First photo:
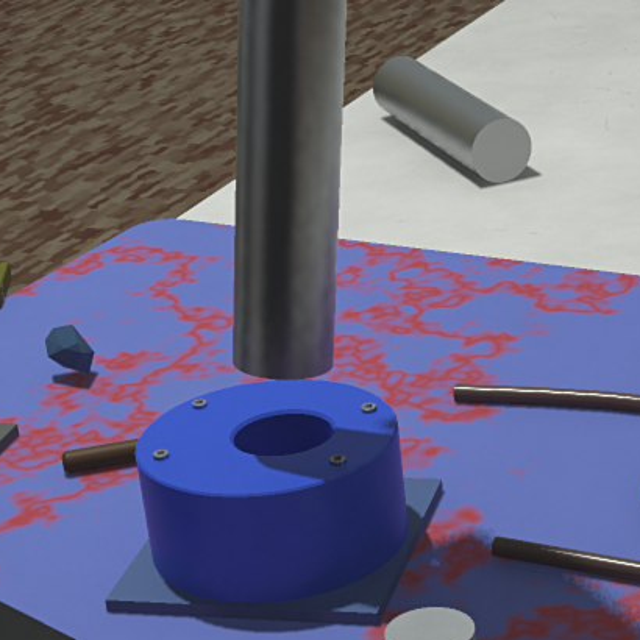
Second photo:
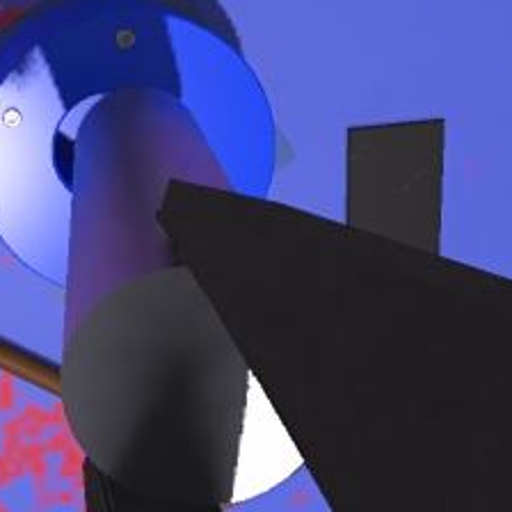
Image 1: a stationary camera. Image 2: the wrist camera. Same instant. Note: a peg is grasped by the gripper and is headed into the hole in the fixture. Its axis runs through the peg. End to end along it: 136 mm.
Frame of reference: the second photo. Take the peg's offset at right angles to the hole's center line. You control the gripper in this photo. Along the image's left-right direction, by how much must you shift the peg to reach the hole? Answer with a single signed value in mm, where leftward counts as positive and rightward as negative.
+1.4 mm
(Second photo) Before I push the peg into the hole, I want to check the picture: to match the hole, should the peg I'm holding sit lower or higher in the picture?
lower
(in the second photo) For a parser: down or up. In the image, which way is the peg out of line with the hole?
up
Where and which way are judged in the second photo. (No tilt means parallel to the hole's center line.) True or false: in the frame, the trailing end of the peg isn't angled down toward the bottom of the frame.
True
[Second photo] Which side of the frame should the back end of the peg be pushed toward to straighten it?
Right
